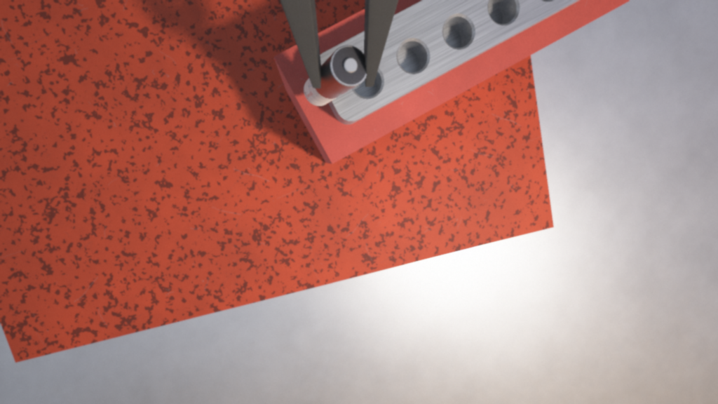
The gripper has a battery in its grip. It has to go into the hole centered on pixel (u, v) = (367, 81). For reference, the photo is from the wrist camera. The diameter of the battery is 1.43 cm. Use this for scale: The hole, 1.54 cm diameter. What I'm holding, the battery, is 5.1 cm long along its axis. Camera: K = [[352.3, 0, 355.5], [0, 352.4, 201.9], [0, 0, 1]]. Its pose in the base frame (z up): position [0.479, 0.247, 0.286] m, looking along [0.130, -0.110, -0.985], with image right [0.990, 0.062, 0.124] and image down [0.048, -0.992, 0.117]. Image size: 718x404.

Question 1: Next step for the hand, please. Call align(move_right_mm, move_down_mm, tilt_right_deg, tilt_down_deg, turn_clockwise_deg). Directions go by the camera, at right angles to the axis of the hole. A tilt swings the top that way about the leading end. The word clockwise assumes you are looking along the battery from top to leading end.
align(24.4, -5.7, -12, 0, 0)
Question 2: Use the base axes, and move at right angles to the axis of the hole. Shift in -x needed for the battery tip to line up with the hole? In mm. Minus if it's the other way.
-24
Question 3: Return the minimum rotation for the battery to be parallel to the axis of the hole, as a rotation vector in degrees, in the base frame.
[0, -12, 0]
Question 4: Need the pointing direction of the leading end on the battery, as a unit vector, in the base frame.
[-0.21, -0.01, -0.98]
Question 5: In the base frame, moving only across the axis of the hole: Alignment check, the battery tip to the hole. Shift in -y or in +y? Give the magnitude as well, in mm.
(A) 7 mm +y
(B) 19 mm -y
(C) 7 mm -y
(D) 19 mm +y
A
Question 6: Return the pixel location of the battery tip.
[318, 91]
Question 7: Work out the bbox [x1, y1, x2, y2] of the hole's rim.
[351, 65, 382, 96]
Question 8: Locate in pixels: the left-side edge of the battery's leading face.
[303, 90]
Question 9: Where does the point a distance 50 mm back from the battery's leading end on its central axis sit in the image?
[349, 65]
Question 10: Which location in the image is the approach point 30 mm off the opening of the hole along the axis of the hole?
[378, 65]
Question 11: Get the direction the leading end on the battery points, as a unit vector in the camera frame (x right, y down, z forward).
[-0.33, -0.12, 0.94]
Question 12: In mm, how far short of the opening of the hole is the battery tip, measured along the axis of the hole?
1 mm
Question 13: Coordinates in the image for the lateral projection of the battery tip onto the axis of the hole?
[367, 80]
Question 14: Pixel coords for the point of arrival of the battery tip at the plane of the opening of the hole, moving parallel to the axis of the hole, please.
[318, 91]
